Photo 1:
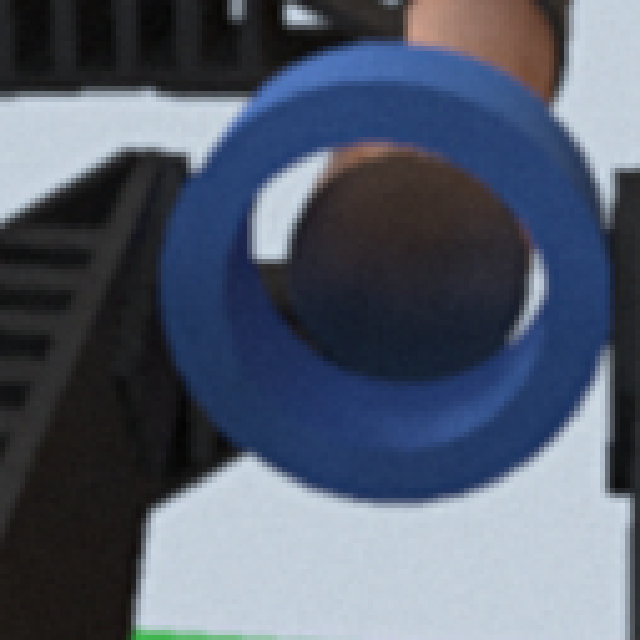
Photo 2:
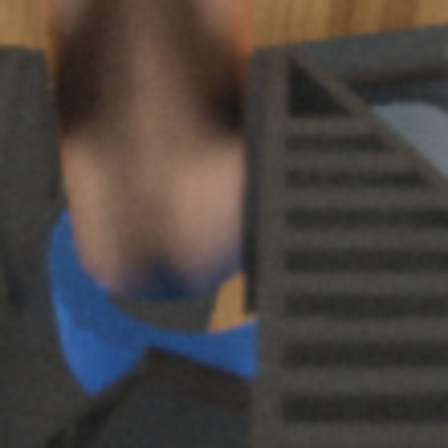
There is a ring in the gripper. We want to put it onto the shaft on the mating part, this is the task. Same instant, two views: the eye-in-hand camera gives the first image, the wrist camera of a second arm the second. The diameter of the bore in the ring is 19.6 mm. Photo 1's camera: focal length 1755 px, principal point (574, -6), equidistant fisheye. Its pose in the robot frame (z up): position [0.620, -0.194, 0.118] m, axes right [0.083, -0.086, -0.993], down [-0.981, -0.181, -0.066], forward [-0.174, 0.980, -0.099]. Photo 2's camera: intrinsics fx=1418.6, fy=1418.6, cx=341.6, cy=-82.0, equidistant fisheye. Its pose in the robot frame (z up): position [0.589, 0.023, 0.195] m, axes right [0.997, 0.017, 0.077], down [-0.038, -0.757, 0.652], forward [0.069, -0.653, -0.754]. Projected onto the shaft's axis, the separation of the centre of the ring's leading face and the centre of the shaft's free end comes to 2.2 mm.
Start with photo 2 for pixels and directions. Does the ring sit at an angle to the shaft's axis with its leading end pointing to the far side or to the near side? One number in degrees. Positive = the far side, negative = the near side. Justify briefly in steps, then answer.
Leading end at (195, 250)
10 mm back along its center line: (199, 317)
If it were straight, that would be at (199, 317)
The difference has a component of 0.1 px to the far side
At about 7.88 px/mm, that's 0.1 / 7.88 = 0.0 mm
Its rear end leans asin(0.0 / 10) = 0° that way
=> 0
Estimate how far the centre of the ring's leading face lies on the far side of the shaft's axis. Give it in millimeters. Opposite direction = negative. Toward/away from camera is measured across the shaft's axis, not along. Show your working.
Photo 2: leading end at (195, 250), shaft at (165, 232)
Photo 1: leading end at (400, 246), shaft at (407, 273)
Let g be the gap along the axis, d the offset away from photo 2's camera, and s the offset to the right in photo 2
s ≈ 2.6 mm
In photo 2 it looks 1.9 mm out along the axis: 0.67 g - 0.74 d + 0.01 s = 1.9
In photo 1 it looks -0.9 mm across the axis (right is positive): 0.99 d - 0.16 s = -0.9
Solving: g = 2.3 mm, d = -0.5 mm
=> -0.5
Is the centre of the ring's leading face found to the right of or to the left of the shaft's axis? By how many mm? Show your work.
Leading end at (195, 250), shaft at (165, 232)
Gap along the axis ≈ 2.2 mm
Pushed straight on, it lands at (194, 234)
Its miss has a component of 28.6 px right
Scale that way ≈ 10.88 px/mm
Offset = 28.6 / 10.88 = 2.6 mm
=> right, 2.6 mm
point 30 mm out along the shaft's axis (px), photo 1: (347, 473)
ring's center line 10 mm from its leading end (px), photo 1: (383, 301)
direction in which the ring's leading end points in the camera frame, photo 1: [0.01, -0.19, 0.98]
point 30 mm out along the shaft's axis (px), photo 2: (182, 417)
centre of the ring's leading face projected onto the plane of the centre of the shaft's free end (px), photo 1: (404, 235)
